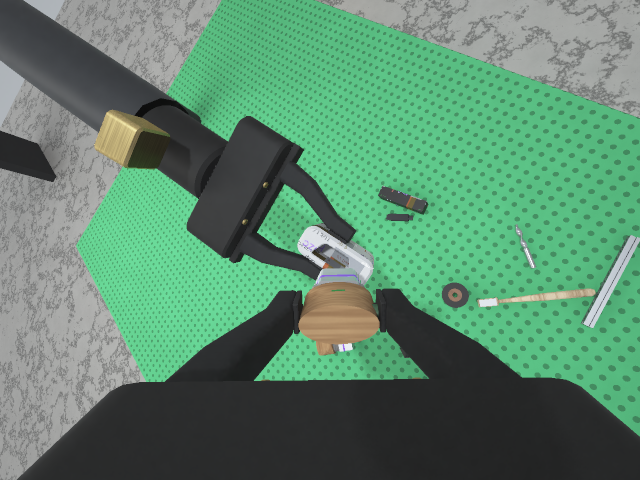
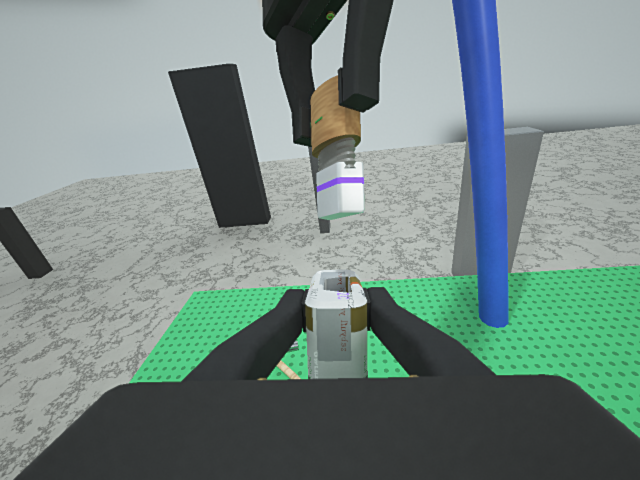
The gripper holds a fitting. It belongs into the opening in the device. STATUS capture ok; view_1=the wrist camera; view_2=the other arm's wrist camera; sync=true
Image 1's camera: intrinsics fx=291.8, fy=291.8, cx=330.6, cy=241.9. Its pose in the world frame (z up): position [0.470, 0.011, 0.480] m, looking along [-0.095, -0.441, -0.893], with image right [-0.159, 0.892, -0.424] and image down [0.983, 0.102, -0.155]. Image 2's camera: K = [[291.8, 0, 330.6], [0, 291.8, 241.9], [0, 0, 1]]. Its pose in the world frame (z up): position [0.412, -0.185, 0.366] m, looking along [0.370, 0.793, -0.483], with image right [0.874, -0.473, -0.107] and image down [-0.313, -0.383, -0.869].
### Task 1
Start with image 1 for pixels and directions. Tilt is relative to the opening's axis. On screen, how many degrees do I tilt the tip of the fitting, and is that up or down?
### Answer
5°, down
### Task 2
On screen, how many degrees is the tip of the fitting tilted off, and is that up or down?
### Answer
5°, up
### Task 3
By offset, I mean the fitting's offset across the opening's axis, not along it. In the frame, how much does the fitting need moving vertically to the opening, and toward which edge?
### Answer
6 mm, toward the top edge
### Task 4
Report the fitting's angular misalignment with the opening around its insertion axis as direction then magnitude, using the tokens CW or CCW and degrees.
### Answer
CCW 33
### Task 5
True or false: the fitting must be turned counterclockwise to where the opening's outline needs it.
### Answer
False
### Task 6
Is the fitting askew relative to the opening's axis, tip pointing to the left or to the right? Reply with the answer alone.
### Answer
Left
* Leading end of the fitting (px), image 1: [338, 276]
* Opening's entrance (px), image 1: [332, 257]
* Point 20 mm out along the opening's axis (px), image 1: [328, 263]
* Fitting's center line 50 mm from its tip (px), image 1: [338, 311]
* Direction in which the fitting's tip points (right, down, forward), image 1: [0.02, -0.22, 0.98]
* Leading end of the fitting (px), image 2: [337, 216]
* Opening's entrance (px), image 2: [337, 282]
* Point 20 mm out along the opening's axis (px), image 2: [336, 241]
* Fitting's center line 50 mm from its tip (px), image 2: [334, 118]
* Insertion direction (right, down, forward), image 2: [0.03, 0.99, 0.12]
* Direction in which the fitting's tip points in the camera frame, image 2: [0.03, 1.00, -0.05]
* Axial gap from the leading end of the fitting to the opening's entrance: 31 mm
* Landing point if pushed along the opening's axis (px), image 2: [338, 277]
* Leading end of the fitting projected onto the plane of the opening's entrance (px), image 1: [344, 266]
